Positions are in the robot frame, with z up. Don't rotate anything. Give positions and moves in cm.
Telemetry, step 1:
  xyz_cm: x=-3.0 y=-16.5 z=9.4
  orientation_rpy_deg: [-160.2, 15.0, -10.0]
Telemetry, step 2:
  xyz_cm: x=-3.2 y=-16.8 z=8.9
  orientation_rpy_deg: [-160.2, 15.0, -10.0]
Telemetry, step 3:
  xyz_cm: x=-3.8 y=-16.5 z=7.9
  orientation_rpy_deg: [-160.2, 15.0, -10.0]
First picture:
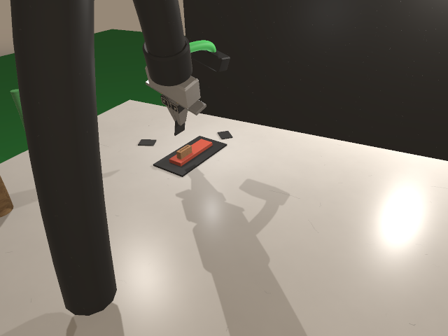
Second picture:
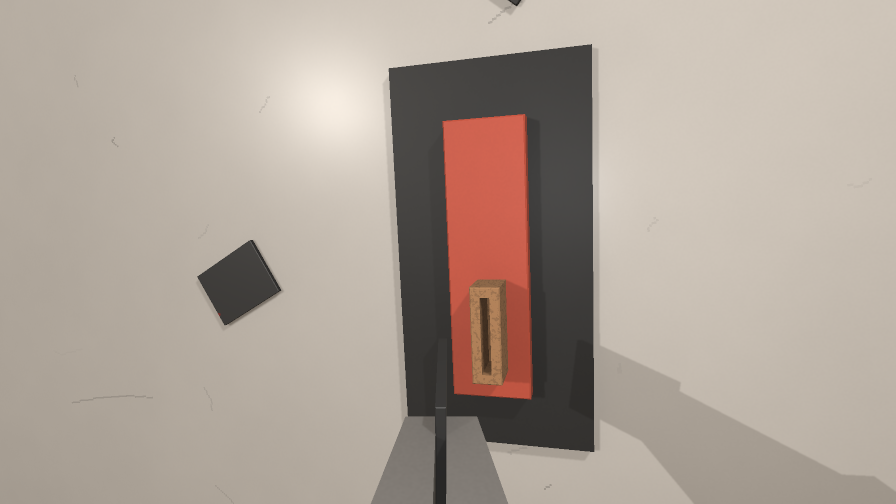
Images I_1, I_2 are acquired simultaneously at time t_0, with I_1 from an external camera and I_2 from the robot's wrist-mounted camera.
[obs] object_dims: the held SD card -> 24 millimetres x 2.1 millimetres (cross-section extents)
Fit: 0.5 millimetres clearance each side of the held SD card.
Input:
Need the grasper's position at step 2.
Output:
x=-3.2 y=-16.8 z=8.9

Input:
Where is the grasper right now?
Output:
x=-3.8 y=-16.5 z=7.9

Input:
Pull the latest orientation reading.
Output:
[-160.2, 15.0, -10.0]
